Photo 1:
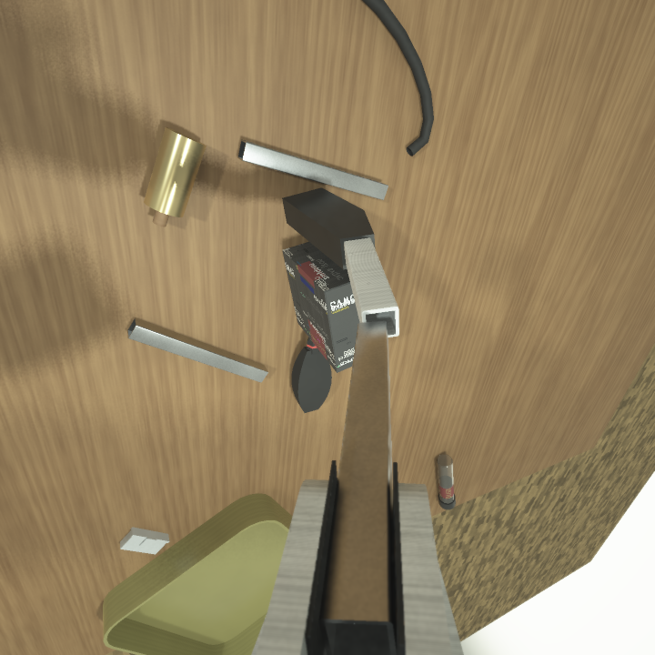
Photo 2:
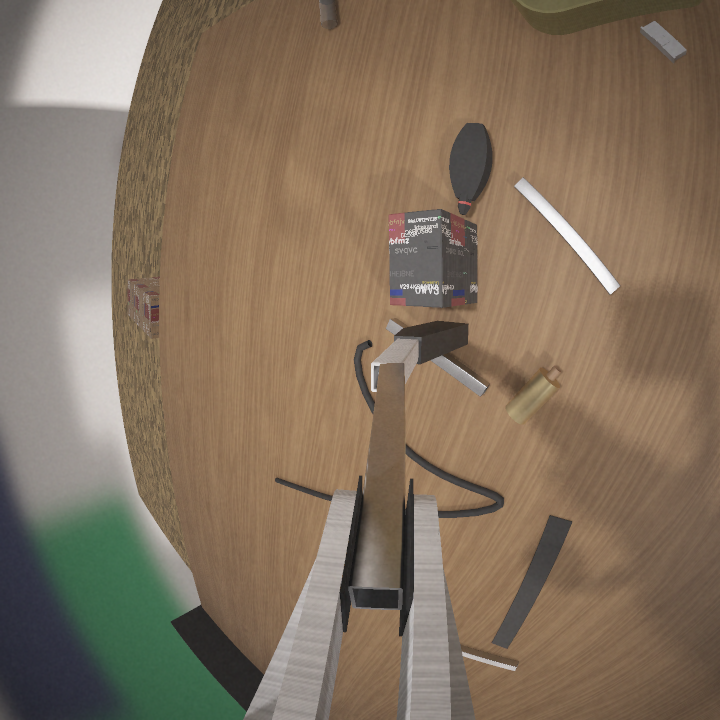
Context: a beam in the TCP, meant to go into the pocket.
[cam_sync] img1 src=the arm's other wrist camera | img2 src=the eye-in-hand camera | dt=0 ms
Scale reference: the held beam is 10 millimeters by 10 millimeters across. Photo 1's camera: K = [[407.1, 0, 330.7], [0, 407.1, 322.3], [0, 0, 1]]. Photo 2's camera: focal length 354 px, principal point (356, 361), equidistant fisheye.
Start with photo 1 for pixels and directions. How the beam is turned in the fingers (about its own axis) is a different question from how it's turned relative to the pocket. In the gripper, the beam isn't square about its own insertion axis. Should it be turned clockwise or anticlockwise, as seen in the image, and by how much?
clockwise, 4°
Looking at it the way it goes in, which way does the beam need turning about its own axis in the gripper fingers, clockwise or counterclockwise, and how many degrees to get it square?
4° clockwise
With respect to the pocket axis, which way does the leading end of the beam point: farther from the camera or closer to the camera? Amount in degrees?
farther, 13 degrees
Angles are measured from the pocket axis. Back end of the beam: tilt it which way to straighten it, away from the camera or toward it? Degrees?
Away from the camera, 13°
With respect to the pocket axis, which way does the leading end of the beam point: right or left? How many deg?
right, 8 degrees
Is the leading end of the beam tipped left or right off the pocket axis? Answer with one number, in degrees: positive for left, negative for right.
-8
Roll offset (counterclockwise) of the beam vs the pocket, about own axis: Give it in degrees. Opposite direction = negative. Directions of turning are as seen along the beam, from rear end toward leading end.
2
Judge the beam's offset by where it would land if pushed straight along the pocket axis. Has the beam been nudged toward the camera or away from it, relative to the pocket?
Away from it
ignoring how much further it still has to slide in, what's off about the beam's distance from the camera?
it's too far
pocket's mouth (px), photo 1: (381, 324)
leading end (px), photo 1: (373, 334)
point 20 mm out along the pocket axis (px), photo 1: (392, 361)
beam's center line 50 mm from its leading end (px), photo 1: (369, 426)
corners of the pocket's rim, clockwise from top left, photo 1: (365, 314), (395, 310), (395, 334), (367, 338)
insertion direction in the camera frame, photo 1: [-0.08, -0.57, 0.82]
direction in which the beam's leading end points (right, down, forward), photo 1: [0.11, -0.42, 0.90]
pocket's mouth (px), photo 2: (385, 378)
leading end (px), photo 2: (392, 374)
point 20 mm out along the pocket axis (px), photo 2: (374, 393)
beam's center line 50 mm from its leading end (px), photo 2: (387, 452)
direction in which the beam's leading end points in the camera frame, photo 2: [0.11, -0.42, 0.90]
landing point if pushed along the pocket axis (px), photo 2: (393, 373)
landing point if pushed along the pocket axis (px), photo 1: (372, 331)
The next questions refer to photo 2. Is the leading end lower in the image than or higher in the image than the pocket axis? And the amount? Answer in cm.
higher, 0.26 cm
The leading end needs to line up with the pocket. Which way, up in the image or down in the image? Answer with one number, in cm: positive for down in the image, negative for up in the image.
0.26
